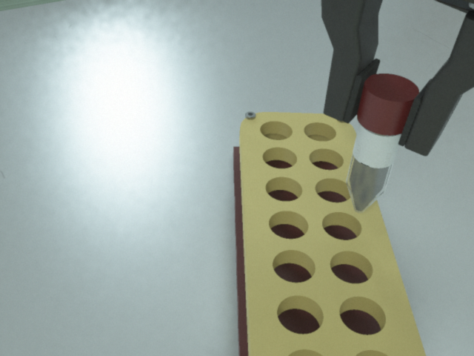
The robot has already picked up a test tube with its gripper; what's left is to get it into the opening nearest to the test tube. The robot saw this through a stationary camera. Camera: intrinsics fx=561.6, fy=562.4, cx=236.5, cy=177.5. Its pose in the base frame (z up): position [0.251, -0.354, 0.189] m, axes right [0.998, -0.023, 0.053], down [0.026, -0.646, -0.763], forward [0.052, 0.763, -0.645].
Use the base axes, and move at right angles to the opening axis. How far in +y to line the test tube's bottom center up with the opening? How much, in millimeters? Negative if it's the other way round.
2.7
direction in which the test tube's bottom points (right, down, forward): [-0.05, 0.76, 0.64]
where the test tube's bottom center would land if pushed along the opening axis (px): (353, 230)
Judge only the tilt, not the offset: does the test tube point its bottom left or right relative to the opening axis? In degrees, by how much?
0 degrees
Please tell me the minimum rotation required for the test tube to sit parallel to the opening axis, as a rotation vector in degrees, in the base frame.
[0, 0, 0]
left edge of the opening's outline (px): (322, 220)
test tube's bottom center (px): (359, 209)
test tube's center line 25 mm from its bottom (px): (372, 159)
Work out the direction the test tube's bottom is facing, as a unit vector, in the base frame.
[0.00, 0.00, -1.00]
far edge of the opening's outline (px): (345, 213)
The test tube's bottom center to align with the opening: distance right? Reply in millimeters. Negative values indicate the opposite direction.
-4.9
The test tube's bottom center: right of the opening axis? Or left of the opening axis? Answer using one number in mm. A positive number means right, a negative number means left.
4.9
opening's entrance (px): (341, 225)
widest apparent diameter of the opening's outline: 40 px
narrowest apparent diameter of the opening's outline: 27 px
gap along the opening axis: 11.5 mm
